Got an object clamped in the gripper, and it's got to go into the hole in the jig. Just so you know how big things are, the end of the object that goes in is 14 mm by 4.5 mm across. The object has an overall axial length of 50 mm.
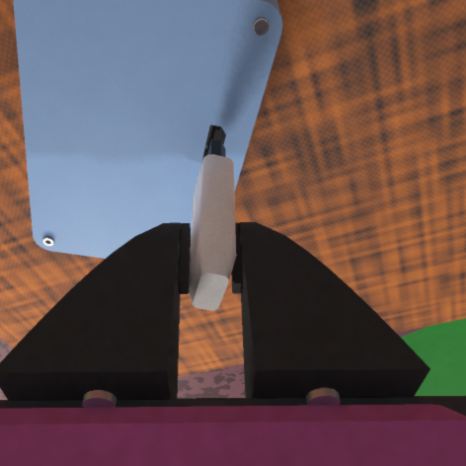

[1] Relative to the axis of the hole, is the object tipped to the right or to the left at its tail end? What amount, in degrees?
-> 1 deg left

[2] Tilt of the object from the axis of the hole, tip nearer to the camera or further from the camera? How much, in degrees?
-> 1 deg further

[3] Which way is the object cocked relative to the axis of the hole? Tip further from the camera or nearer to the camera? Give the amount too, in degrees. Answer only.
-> 1 deg further

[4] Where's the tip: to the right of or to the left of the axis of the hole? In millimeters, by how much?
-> 0 mm

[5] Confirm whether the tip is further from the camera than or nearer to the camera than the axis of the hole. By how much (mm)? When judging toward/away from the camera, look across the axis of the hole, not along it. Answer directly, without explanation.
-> 0 mm

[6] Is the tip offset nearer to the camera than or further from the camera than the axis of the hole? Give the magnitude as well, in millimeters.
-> 0 mm

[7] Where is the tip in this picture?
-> (213, 161)

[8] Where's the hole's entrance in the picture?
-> (213, 148)

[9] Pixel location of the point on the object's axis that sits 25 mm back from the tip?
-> (212, 217)

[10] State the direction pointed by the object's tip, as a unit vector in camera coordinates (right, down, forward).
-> [0.02, -0.71, 0.70]

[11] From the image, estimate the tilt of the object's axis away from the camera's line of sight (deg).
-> 33

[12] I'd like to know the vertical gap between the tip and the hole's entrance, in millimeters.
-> 7

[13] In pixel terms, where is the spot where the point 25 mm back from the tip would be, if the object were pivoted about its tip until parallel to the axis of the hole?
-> (213, 218)

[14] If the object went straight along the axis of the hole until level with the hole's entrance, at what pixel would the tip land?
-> (213, 147)
